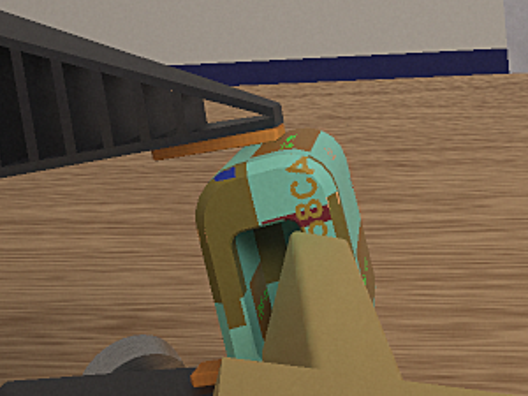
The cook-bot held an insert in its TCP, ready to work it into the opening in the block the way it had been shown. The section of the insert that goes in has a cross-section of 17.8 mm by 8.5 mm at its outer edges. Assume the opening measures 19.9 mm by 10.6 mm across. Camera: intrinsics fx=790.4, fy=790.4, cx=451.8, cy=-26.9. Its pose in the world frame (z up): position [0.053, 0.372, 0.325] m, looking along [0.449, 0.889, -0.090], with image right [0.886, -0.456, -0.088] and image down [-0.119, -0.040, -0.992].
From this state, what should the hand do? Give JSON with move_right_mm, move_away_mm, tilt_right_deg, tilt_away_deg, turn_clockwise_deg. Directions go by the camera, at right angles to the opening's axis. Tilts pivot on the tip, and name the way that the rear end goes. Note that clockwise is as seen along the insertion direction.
{"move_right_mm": -4.0, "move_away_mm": 3.2, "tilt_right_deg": -8, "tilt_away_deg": 4, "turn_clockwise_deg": -27}
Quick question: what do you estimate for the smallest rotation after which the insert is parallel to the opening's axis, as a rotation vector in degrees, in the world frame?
[0, -1, -9]
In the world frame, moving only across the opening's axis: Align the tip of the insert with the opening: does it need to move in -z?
yes
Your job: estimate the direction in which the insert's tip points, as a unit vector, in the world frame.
[0.22, 0.97, -0.12]
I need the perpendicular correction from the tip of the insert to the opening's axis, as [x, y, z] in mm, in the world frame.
[-4.7, 1.7, -1.4]
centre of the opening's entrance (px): [278, 291]
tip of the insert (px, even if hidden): [305, 296]
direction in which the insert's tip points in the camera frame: [-0.24, 0.05, 0.97]
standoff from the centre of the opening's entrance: 7.4 mm
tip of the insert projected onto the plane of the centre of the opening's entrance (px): [310, 278]
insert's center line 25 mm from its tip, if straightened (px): [281, 382]
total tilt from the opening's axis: 9 deg
